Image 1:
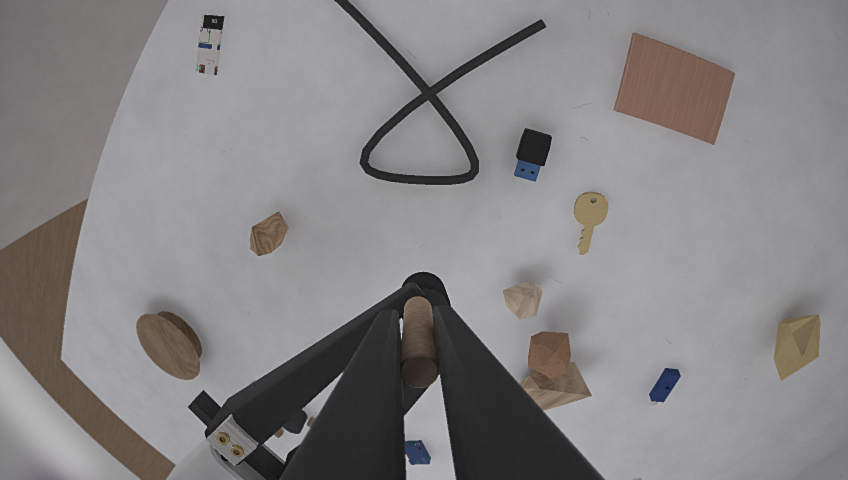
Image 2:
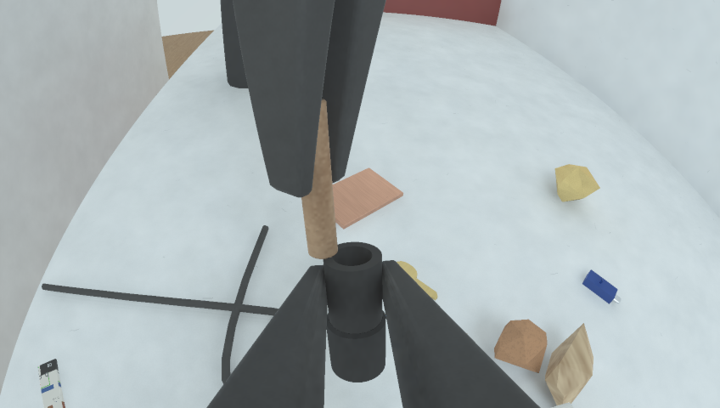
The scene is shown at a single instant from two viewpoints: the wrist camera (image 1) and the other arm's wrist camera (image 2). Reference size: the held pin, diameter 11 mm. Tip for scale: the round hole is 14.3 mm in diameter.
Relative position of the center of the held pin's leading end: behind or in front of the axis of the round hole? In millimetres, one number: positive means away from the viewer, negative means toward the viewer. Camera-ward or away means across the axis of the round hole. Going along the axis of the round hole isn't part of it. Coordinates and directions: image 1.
-10.6

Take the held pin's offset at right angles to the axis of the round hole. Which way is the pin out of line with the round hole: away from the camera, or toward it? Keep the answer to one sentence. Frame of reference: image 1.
It is out of line toward the camera.

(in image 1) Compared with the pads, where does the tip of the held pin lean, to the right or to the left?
Right

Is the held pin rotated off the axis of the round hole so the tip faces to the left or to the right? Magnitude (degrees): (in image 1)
2° right
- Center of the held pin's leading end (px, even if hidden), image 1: (417, 309)
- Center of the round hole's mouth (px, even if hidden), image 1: (429, 332)
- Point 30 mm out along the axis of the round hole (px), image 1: (434, 364)
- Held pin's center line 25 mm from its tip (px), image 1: (418, 332)
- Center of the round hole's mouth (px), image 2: (352, 255)
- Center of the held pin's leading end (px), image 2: (323, 252)
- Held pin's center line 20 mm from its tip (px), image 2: (317, 201)
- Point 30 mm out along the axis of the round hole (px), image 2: (348, 175)
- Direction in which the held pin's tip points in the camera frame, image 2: [0.05, 0.92, 0.39]
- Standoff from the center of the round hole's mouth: 0.3 mm
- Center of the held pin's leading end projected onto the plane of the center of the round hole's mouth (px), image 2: (323, 252)
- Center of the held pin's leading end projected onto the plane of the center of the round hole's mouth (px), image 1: (417, 308)

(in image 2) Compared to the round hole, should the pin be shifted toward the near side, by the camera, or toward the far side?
Toward the near side, 3.6 mm.

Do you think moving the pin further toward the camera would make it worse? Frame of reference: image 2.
No

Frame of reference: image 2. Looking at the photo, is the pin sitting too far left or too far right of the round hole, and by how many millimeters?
Too far left, 10.5 mm

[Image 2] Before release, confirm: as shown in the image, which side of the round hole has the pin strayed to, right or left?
Left
